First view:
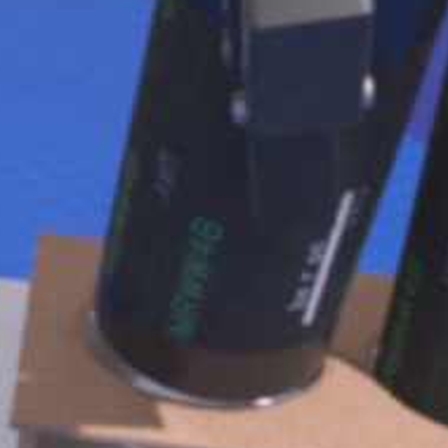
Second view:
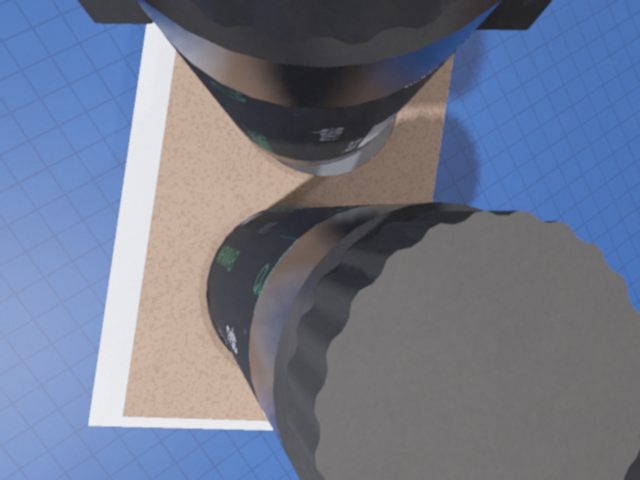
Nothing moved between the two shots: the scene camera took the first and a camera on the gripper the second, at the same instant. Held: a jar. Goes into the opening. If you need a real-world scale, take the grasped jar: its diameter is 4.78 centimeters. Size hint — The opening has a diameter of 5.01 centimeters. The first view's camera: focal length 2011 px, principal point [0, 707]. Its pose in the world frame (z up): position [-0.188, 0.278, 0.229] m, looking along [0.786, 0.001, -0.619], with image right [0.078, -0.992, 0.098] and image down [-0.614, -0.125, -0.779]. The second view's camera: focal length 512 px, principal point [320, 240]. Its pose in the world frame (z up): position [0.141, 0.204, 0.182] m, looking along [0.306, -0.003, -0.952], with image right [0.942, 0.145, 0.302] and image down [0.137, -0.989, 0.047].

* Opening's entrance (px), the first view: [203, 339]
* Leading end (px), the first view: [210, 321]
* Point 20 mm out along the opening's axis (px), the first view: [220, 248]
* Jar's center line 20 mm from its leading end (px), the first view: [232, 244]
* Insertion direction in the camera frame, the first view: [-0.10, 0.78, 0.62]
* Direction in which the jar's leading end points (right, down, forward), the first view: [-0.12, 0.58, 0.81]
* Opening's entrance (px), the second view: [323, 89]
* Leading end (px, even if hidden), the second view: [310, 79]
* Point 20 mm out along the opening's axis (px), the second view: [347, 71]
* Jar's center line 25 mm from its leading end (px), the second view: [311, 50]
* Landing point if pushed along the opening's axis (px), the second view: [303, 85]
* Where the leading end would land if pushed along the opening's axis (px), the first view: [204, 353]
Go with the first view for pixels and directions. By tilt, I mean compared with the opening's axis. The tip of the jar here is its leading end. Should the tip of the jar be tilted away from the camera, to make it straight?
No
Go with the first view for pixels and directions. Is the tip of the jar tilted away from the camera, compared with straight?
Yes
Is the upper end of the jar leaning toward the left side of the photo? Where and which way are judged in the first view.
No
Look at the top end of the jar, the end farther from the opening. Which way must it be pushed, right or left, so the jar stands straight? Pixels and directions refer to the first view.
Left
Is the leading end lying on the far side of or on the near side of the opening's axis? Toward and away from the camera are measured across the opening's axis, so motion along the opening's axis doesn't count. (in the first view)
Near side
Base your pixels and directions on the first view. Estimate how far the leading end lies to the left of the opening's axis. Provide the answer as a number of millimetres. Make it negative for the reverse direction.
-0.7
